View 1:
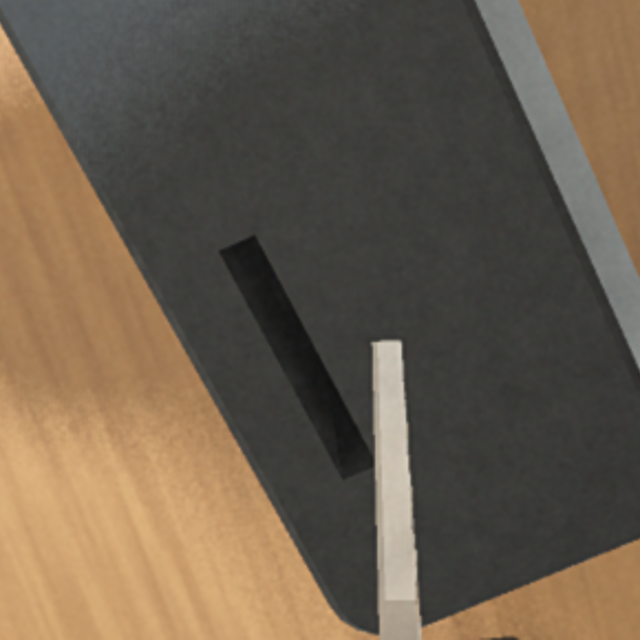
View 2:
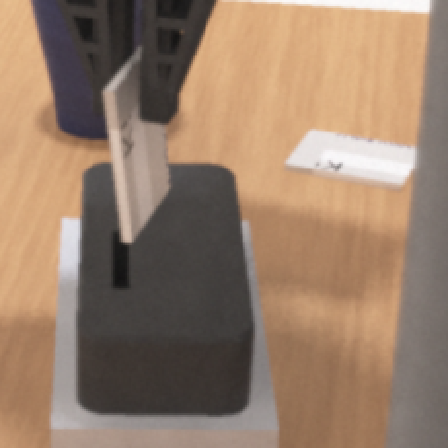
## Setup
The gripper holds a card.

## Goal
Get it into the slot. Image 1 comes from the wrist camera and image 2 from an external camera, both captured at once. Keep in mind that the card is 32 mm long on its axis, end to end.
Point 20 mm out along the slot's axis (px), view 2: (122, 170)
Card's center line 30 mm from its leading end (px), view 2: (131, 73)
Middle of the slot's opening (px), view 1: (300, 361)
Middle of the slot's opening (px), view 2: (120, 259)
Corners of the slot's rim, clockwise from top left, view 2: (112, 230), (128, 230), (129, 289), (112, 289)
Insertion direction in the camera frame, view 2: [-0.01, 0.83, 0.56]
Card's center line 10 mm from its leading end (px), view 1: (400, 571)

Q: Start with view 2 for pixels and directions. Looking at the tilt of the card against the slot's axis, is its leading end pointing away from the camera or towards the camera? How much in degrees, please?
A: Away, 1°
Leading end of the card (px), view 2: (147, 214)
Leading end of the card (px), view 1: (396, 471)
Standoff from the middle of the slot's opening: 12.5 mm

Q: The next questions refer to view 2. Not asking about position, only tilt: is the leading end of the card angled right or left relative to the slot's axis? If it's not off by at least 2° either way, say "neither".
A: Right

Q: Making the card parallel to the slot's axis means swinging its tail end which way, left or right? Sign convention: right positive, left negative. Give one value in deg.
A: +7

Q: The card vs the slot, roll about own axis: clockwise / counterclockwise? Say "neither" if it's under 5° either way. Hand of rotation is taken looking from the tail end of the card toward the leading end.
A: Clockwise

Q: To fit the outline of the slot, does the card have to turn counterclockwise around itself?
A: Yes
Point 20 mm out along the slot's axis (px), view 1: (321, 522)

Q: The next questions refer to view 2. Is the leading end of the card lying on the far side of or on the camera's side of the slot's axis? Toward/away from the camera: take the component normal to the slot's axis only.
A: Camera's side

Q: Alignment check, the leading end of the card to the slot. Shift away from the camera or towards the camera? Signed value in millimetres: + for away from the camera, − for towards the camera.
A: +4.2
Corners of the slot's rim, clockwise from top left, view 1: (218, 251), (255, 234), (377, 465), (342, 480)
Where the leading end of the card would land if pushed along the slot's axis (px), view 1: (375, 376)
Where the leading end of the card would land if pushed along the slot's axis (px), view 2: (145, 269)

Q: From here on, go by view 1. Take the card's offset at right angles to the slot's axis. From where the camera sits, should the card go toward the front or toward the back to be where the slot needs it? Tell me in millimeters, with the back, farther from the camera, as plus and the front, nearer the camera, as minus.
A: -2.7 mm

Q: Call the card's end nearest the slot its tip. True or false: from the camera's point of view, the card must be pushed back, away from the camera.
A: False

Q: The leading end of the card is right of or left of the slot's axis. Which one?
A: Right

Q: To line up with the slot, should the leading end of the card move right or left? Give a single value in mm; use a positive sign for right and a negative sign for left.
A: -6.1
